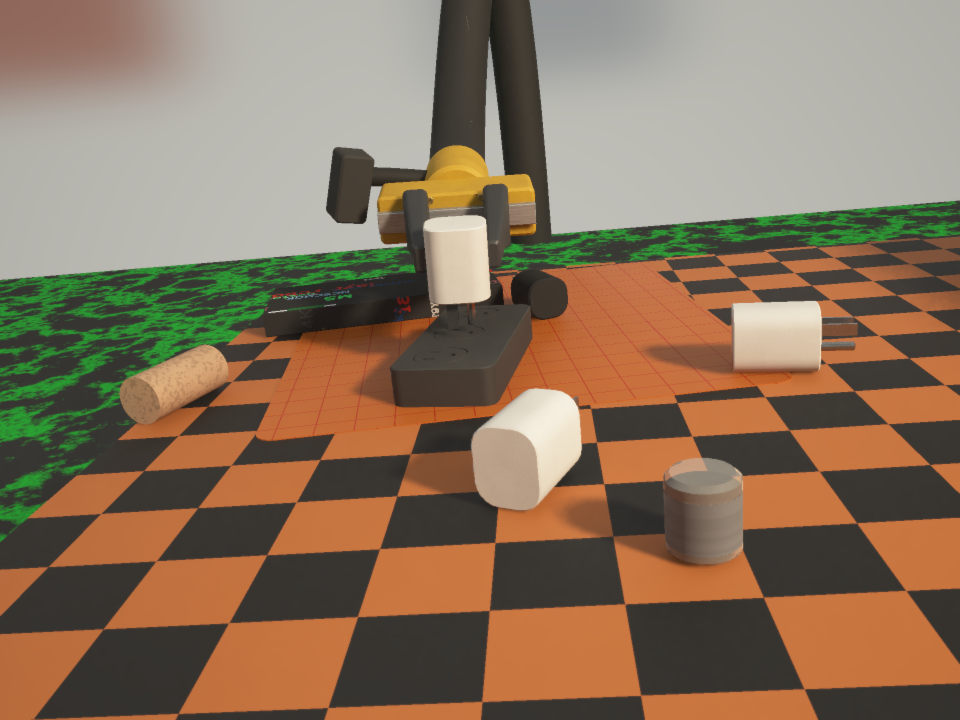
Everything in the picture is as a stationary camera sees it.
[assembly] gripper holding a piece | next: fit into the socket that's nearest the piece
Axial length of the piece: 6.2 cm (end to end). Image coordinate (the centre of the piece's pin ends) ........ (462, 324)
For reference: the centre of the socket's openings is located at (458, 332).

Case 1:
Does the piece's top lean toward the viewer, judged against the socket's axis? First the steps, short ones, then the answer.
If it were straight, the piece would be seen about 75° from end-on
It's seen about 68° from end-on
Its top leans 75 - 68 = 7° toward the viewer, so its tip points away from the viewer
Answer: yes

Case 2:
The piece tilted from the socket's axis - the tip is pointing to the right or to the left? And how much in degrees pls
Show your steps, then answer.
Tip at (462, 324)
50 mm back along its center line: (456, 243)
If it were straight, that would be at (453, 241)
The difference has a component of 2.1 px to the right
At about 1.74 px/mm, that's 2.1 / 1.74 = 1.2 mm
Its top leans asin(1.2 / 50) = 1° that way, so its tip points to the left
Answer: left, 1°

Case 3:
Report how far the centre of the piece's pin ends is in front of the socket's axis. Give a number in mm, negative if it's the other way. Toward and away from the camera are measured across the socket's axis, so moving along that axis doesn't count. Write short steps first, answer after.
Tip at (462, 324), socket at (458, 332)
Gap along the axis ≈ 5.0 mm
Pushed straight in, it lands at (463, 332)
Its miss has a component of 0.3 px toward the viewer
Scale that way ≈ 0.45 px/mm
Offset = 0.3 / 0.45 = 0.7 mm
Answer: 0.7

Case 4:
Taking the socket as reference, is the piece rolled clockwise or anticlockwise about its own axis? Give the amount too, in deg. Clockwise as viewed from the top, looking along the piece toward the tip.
anticlockwise, 13°

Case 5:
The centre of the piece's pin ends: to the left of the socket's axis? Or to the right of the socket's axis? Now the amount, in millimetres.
right, 2.5 mm

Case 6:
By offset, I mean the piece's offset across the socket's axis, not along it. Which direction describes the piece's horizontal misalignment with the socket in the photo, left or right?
Right
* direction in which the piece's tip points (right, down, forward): [0.06, 0.91, 0.41]
